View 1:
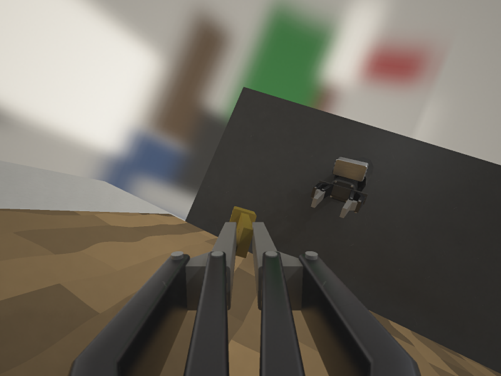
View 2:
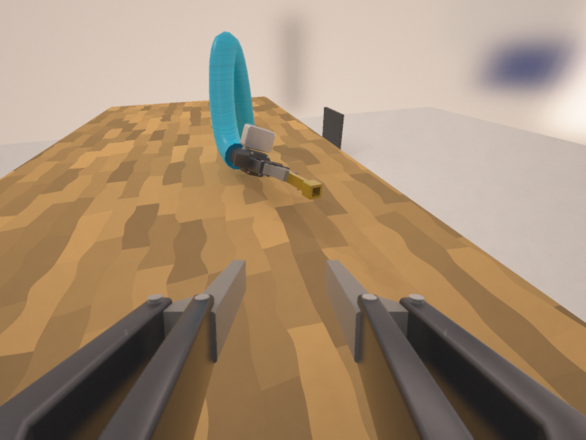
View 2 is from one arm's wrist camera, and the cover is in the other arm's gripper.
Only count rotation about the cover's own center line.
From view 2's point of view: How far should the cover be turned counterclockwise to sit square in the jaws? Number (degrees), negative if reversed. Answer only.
-17
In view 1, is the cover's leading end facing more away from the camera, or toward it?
away
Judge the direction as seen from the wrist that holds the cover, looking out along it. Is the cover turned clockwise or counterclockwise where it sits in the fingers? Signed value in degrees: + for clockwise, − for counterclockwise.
+17
